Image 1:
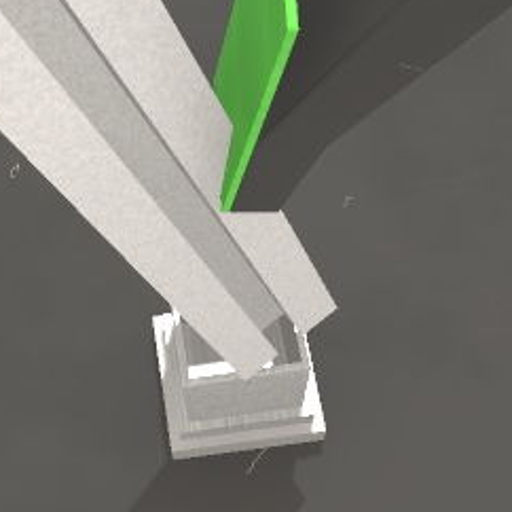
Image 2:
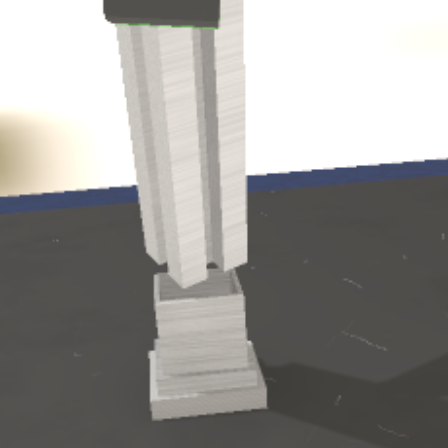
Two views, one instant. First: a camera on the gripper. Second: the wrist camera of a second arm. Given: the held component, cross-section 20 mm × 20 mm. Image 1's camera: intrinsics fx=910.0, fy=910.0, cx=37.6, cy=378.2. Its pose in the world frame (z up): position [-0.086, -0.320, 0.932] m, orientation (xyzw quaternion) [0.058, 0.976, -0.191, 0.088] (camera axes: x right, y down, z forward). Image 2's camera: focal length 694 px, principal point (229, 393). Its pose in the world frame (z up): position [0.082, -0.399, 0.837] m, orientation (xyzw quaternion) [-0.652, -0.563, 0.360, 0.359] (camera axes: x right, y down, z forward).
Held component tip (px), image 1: (257, 306)
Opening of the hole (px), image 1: (236, 320)
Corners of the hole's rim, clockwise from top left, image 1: (174, 281), (281, 264), (301, 361), (189, 378)
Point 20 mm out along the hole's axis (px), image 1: (236, 270)
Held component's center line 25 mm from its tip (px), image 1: (212, 248)
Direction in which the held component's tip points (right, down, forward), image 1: [0.48, 0.30, 0.82]
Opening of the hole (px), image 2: (196, 283)
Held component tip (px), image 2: (196, 256)
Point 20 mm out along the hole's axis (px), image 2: (189, 210)
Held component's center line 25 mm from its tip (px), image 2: (189, 172)
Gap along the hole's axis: 6.3 mm
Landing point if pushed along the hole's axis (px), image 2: (198, 279)
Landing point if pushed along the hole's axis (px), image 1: (256, 320)

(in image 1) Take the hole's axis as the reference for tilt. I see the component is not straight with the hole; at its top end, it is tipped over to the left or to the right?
It is tipped to the left.

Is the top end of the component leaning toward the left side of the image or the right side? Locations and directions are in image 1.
Left side

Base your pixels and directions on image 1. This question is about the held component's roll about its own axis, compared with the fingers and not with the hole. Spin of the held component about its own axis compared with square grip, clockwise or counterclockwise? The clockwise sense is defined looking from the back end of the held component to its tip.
Counterclockwise

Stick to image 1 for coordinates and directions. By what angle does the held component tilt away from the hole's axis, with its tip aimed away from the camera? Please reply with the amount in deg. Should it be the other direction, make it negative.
3.5

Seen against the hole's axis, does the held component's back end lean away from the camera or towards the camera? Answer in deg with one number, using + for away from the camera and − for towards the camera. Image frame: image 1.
-3.5

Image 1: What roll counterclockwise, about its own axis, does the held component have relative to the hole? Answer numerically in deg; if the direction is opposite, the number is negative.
26.1

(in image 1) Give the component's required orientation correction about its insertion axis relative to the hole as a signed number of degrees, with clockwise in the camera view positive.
26.1°

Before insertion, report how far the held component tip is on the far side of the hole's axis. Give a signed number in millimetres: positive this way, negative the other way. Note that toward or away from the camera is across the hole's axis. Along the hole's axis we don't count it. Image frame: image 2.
3.7
